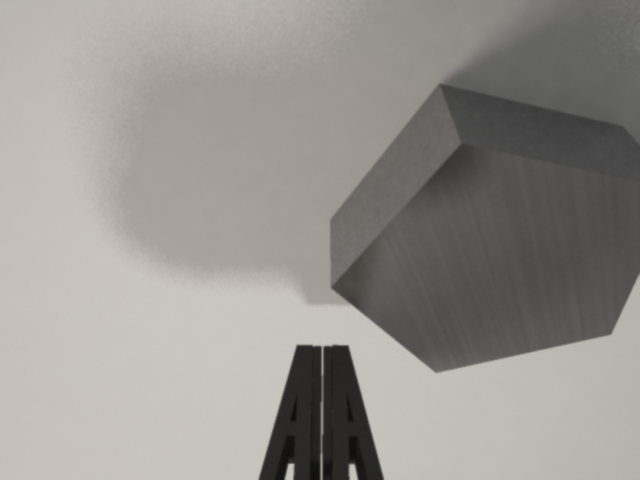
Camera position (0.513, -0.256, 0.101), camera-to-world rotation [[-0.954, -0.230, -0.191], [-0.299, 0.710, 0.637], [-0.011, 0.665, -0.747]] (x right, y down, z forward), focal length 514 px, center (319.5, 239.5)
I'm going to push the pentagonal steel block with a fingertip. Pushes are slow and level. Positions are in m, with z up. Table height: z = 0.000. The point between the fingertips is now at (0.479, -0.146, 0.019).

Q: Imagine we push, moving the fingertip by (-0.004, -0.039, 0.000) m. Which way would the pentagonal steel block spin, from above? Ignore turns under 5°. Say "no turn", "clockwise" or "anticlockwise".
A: clockwise

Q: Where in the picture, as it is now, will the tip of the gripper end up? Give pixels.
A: (392, 258)

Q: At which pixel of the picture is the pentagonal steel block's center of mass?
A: (486, 242)

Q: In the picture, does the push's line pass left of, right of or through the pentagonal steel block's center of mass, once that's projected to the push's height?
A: Left of it
